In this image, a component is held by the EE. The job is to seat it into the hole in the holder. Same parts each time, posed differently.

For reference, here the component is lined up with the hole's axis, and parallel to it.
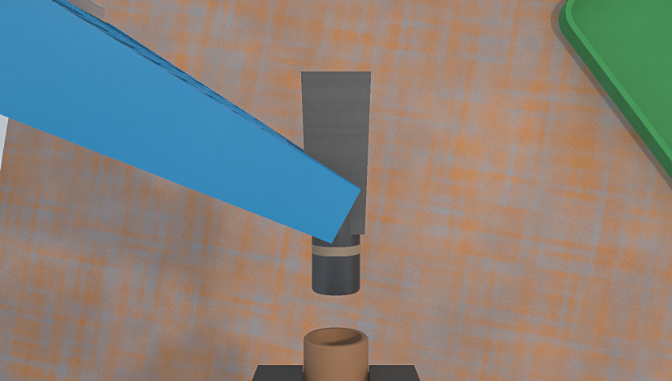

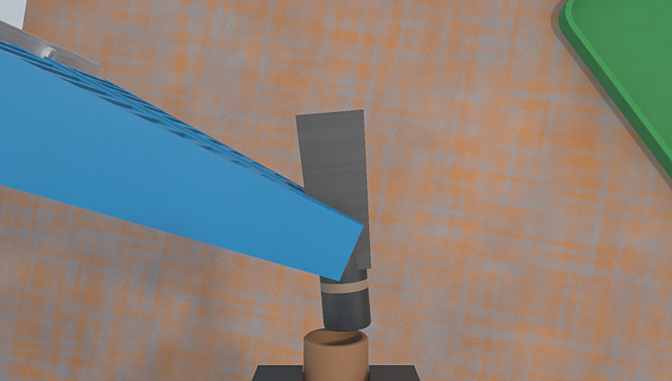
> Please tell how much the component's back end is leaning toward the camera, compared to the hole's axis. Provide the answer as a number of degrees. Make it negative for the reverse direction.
-2

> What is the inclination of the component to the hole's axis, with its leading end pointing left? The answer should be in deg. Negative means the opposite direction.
-5

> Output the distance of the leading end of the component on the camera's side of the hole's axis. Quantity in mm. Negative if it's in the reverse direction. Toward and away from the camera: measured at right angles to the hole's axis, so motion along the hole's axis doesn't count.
-0.9

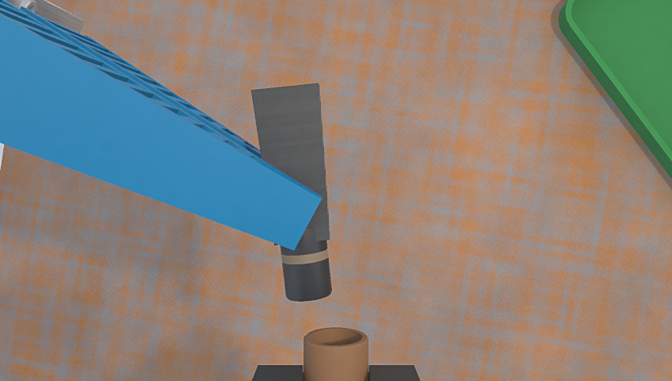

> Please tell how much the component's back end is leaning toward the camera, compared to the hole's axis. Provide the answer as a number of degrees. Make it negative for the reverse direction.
1

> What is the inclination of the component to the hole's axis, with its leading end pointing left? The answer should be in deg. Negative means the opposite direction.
-6

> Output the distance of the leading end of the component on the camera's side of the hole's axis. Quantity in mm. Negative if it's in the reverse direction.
-4.7

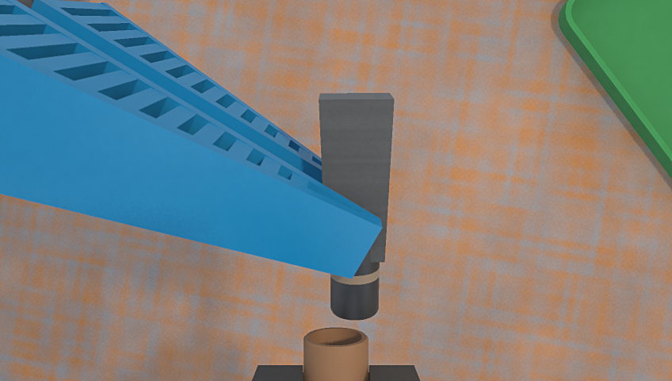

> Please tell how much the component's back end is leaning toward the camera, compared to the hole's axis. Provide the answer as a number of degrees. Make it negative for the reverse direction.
12

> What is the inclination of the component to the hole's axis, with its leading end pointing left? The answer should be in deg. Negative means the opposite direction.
0

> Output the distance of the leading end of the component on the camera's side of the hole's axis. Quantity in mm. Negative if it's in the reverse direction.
-0.3

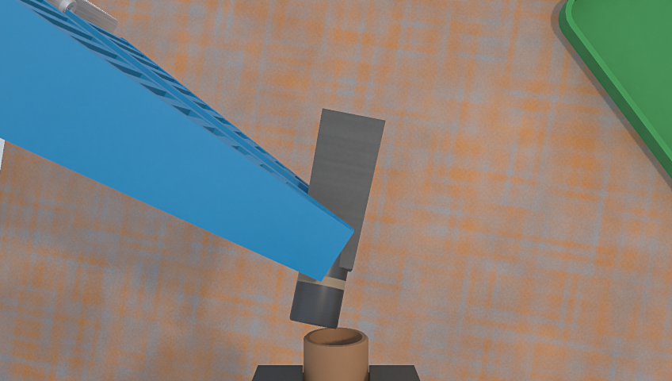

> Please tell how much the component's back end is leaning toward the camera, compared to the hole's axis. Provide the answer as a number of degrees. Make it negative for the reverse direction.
-16

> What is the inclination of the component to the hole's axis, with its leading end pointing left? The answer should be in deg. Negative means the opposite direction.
11

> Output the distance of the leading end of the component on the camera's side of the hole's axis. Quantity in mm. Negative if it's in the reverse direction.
2.3

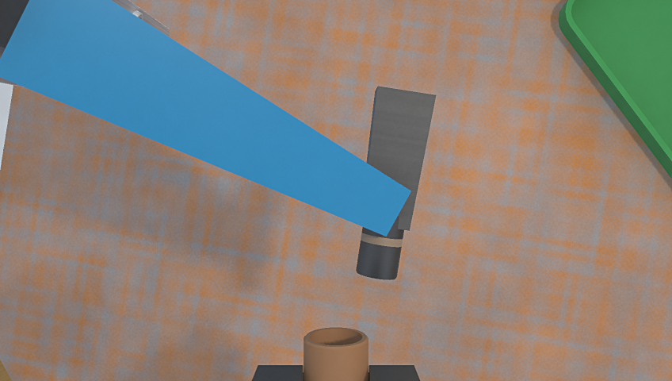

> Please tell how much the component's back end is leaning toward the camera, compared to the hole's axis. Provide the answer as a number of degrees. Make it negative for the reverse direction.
-2

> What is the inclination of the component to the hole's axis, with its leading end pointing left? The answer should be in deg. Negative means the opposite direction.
9

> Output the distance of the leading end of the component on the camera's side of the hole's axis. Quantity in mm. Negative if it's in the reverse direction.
-20.7

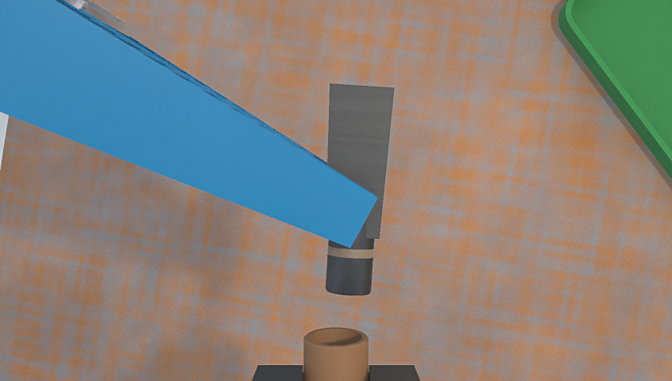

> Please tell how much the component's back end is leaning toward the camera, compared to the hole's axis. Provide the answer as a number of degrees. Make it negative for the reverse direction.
-4

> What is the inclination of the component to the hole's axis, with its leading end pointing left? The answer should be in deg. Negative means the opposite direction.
4

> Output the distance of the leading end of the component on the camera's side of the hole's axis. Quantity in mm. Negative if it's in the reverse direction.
-6.3

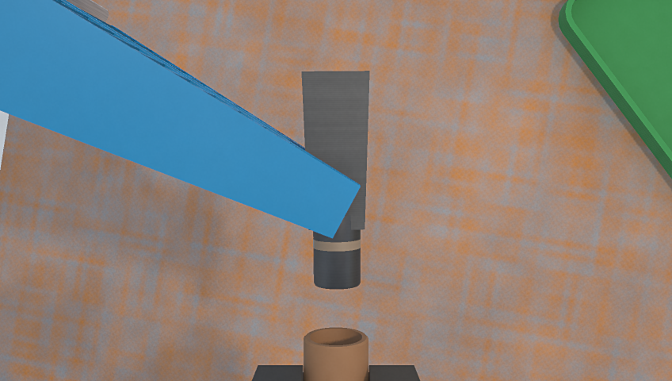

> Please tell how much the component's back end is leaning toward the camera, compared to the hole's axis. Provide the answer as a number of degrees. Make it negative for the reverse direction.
0

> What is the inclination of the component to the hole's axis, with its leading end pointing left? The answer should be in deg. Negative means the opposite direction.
0

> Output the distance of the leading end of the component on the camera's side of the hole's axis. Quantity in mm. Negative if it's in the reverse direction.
-3.3
